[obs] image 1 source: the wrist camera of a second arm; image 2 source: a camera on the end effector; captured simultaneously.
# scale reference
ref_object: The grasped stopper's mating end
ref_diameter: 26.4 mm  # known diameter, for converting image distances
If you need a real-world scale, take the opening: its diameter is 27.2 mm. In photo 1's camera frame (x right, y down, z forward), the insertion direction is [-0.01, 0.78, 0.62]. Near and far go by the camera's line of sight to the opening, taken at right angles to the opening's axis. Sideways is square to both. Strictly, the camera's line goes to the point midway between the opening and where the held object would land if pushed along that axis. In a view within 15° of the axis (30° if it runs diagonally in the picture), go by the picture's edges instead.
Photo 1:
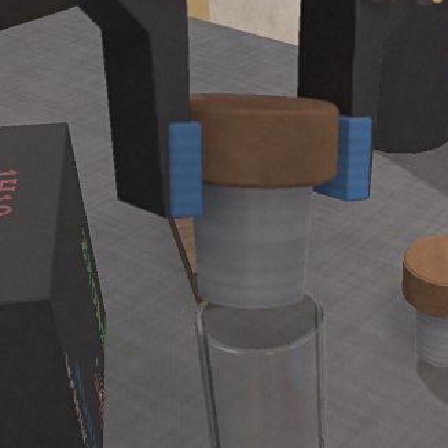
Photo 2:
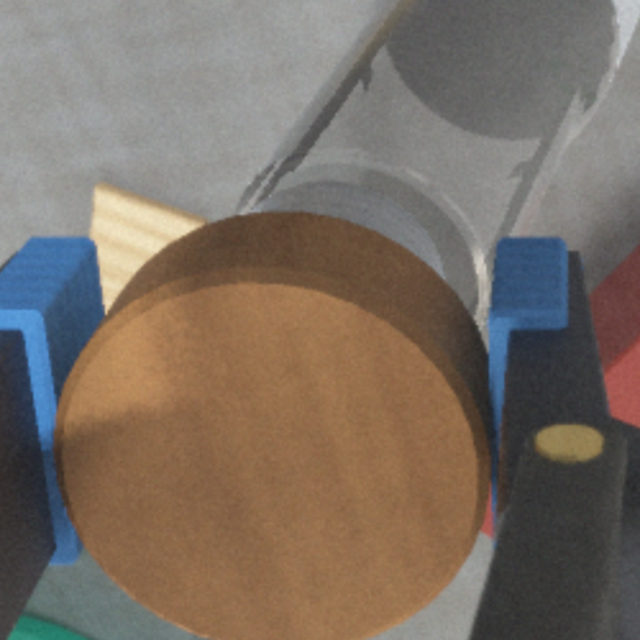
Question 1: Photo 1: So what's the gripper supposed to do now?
Tilt the grasped stopper's tail end 5° left and 17° to the near side, pivoting on its tip. Move the grasped stopper 1 mm right and 1 mm to the near side. Then push it straight in.
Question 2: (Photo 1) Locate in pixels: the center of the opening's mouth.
(259, 314)
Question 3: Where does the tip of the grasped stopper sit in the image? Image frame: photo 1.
(251, 292)
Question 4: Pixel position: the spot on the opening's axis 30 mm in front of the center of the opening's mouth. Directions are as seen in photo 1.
(251, 198)
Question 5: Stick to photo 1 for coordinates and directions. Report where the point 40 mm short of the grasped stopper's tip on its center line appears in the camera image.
(252, 113)
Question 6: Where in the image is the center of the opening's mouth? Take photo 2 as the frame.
(359, 271)
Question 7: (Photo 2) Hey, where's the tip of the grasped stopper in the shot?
(334, 287)
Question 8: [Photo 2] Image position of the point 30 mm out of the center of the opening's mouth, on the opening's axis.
(261, 439)
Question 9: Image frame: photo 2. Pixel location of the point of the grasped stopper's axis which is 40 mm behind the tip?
(275, 461)
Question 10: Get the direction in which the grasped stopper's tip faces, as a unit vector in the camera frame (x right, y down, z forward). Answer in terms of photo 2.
[0.00, -0.43, 0.90]
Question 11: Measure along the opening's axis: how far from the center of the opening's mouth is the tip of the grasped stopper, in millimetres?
6 mm
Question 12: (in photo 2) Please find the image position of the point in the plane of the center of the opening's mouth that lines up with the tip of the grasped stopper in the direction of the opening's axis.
(350, 259)
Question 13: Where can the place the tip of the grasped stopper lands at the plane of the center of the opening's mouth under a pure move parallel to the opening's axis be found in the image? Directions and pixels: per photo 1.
(253, 313)
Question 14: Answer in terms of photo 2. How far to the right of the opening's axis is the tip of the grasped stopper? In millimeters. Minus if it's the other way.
-1
